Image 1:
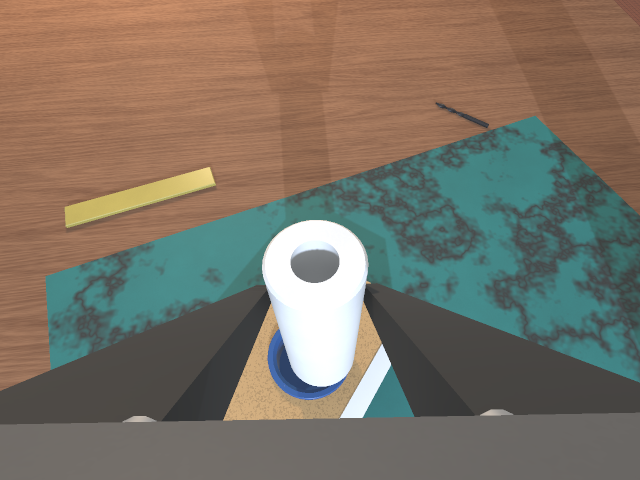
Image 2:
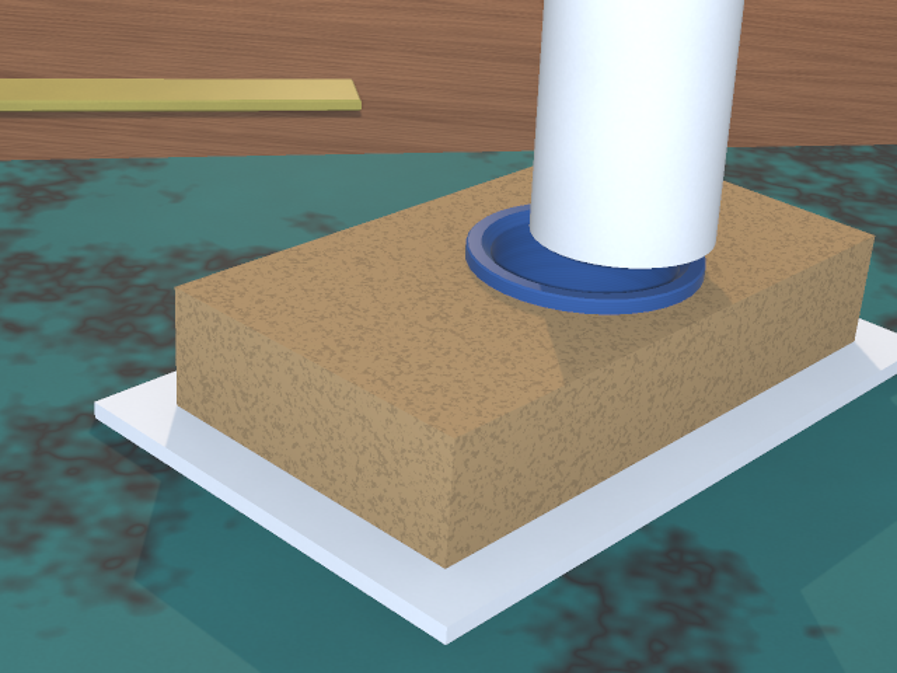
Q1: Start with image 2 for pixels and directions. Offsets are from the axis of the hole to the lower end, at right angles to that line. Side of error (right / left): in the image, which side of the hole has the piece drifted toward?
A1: Right

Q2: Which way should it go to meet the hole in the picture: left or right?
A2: Left

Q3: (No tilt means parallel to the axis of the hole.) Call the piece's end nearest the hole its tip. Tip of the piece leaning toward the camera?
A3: Yes

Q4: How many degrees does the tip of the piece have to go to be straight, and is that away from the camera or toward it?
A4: 2°, away from the camera

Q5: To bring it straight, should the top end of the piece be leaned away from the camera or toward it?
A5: Lean it 2 degrees toward the camera.
